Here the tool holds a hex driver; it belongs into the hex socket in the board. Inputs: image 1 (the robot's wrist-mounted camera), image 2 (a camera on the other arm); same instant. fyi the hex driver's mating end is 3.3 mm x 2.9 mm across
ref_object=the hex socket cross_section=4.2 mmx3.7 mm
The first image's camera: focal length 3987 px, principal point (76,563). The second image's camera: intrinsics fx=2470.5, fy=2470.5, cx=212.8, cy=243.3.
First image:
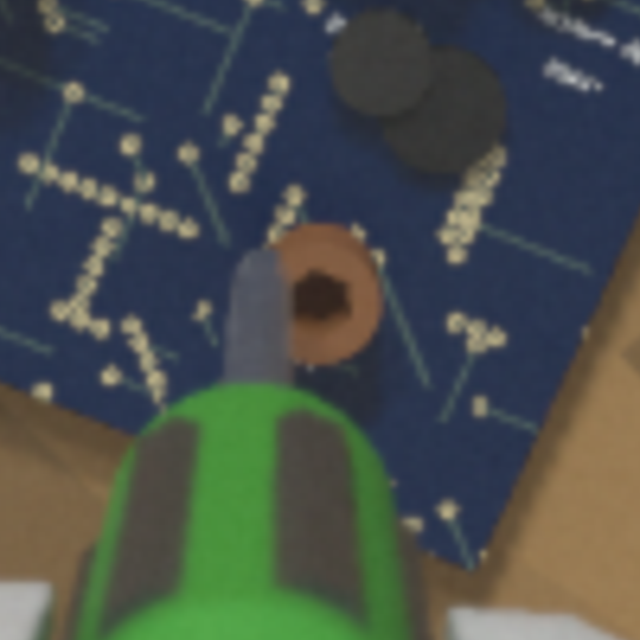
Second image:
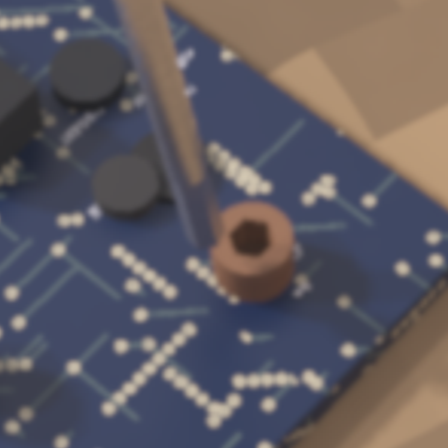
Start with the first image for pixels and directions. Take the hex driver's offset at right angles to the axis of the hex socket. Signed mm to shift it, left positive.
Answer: -3.2 mm
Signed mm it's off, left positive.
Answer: 3.2 mm
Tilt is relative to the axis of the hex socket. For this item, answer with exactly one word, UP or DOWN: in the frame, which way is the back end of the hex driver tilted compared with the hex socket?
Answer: UP
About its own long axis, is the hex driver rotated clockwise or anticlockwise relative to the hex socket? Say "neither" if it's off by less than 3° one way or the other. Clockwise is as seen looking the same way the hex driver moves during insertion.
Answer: anticlockwise
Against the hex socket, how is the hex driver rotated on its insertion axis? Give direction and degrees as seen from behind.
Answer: Anticlockwise 19°
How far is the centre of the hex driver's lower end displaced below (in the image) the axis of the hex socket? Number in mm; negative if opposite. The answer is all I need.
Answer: -2.7
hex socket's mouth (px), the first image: (318,304)
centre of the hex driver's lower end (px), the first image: (262,275)
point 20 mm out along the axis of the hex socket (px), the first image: (317,399)
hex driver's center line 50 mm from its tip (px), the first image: (256,417)
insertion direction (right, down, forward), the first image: [0.06, -0.31, 0.95]
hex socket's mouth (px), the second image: (251,238)
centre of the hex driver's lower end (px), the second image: (206,235)
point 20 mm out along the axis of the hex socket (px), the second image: (243,111)
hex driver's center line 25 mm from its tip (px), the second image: (154,58)
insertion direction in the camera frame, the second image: [0.05, 0.50, 0.86]
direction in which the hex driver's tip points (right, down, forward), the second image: [0.16, 0.54, 0.83]
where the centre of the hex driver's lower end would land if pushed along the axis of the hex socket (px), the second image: (209,259)
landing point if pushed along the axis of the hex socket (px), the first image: (263,257)
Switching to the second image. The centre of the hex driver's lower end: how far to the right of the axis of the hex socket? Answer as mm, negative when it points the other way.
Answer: -3.8
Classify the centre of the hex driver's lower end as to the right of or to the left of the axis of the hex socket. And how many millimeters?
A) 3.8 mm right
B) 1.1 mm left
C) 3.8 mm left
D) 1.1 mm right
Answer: C
